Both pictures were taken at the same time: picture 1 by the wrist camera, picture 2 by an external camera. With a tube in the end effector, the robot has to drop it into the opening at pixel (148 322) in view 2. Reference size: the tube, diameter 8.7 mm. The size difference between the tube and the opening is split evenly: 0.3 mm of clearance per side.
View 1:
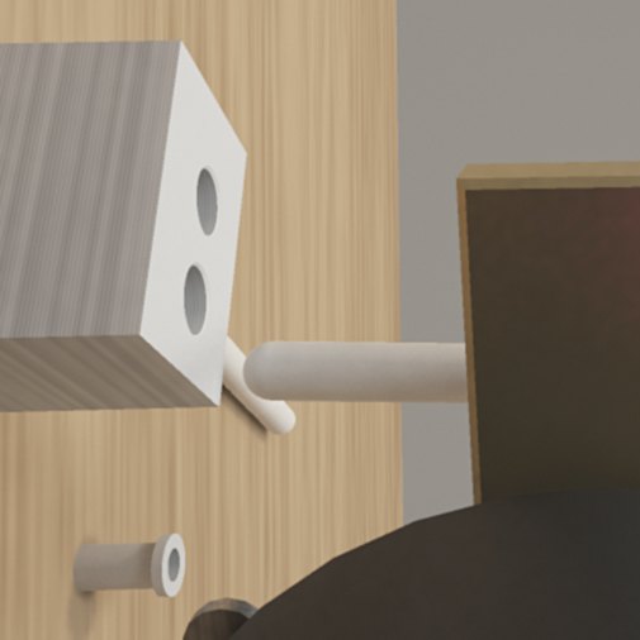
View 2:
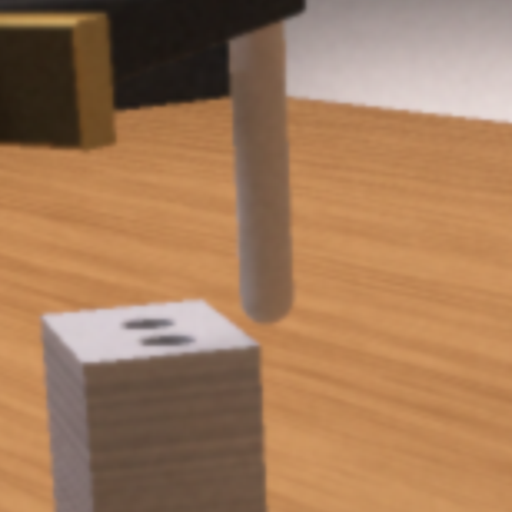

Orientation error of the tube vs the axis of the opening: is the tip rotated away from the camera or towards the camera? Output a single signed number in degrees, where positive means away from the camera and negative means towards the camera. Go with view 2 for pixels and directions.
3
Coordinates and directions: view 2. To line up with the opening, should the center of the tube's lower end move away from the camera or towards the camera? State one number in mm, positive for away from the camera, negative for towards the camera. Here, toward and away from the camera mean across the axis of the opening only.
15
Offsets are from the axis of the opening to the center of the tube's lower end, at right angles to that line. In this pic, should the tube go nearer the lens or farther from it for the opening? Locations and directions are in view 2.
Farther
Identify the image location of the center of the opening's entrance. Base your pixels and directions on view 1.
[209, 202]
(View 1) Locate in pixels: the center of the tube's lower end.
[244, 370]
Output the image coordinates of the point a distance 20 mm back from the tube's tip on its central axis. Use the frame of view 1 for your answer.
[382, 372]
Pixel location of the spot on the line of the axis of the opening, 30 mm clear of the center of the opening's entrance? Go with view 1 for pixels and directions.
[426, 197]
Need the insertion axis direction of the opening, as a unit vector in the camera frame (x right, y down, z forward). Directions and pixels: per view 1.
[-1.00, 0.02, -0.02]
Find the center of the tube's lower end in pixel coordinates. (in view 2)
[268, 323]
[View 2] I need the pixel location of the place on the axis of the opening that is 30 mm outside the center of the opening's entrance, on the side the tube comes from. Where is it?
[138, 144]
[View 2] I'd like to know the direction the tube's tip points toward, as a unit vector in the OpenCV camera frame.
[0.05, 0.93, 0.37]
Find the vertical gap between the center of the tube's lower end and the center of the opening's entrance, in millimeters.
2
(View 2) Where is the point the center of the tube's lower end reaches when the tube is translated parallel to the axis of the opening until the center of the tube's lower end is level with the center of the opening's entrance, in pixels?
[268, 335]
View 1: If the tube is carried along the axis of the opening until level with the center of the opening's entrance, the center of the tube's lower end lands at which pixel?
[230, 371]
